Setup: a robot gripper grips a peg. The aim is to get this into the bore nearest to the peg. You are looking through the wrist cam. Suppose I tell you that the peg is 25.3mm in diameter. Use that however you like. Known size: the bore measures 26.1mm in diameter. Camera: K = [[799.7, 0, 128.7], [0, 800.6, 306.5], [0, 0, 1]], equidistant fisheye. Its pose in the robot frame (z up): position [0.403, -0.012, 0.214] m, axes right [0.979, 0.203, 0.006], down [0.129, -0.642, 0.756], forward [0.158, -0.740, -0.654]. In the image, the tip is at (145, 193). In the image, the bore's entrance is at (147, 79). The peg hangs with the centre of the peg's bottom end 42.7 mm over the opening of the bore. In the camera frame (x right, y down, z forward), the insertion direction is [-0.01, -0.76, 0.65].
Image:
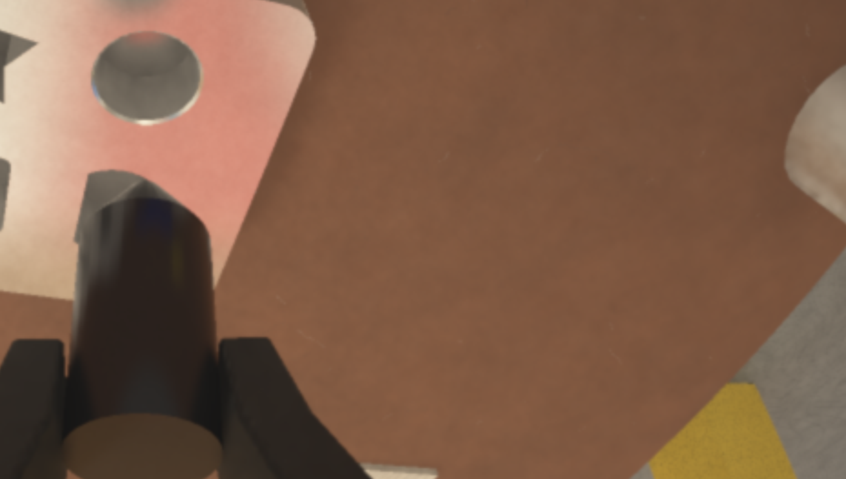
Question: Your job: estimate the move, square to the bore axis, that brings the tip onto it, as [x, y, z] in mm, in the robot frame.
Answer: [1.3, 0.3, 0.0]

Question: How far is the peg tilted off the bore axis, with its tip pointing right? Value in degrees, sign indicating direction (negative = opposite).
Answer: 2

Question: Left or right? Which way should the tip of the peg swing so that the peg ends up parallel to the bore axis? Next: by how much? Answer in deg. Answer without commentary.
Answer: left, 2°

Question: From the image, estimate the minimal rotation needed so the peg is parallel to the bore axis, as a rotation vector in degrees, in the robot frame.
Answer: [-1, 1, 0]

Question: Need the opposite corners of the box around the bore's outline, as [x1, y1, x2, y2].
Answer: [94, 33, 200, 122]

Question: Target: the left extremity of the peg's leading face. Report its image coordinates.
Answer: (128, 193)

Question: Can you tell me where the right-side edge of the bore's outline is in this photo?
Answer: (200, 77)

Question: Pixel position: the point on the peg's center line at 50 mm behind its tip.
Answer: (142, 400)

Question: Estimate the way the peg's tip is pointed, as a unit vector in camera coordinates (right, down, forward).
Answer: [0.02, -0.77, 0.64]

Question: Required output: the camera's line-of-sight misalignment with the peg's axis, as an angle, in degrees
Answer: 42°

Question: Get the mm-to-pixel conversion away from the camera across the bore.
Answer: 3.4

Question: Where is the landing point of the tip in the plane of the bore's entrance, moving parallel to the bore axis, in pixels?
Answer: (141, 79)
